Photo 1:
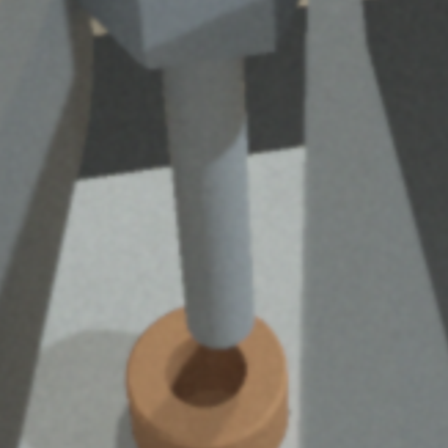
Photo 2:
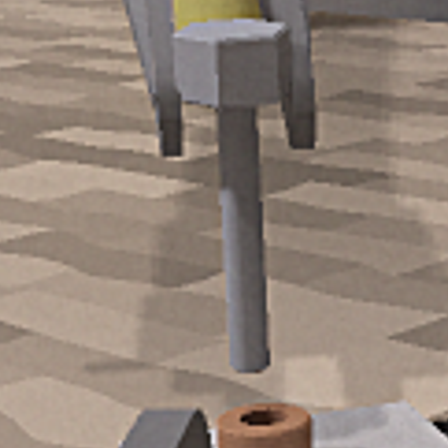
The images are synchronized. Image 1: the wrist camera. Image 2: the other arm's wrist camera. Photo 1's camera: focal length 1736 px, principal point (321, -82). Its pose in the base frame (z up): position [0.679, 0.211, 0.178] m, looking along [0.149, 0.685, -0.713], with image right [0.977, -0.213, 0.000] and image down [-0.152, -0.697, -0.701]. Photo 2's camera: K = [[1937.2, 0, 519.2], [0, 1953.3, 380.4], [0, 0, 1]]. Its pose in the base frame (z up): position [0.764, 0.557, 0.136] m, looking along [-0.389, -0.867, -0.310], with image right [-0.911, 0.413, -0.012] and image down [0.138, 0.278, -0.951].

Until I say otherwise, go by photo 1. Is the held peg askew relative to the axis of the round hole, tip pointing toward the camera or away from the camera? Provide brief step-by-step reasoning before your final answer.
If it were straight, the held peg would be seen about 32° from end-on
It's seen about 34° from end-on
Its back end leans 34 - 32 = 2° away from the camera, so its tip points toward the camera
=> Toward
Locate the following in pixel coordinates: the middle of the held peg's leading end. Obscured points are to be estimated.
(220, 323)
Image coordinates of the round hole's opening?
(206, 370)
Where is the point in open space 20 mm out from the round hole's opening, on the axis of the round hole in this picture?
(194, 241)
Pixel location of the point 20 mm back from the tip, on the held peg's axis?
(210, 174)
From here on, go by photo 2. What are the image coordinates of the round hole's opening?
(263, 417)
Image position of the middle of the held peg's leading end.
(250, 369)
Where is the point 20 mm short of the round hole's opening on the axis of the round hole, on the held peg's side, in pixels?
(256, 287)
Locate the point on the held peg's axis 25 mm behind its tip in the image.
(241, 204)
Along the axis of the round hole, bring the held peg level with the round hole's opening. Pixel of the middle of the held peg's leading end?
(253, 418)
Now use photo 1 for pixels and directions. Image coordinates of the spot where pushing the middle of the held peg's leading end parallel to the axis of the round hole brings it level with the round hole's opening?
(224, 370)
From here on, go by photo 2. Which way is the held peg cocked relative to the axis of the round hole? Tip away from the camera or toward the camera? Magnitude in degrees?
Away, 2°
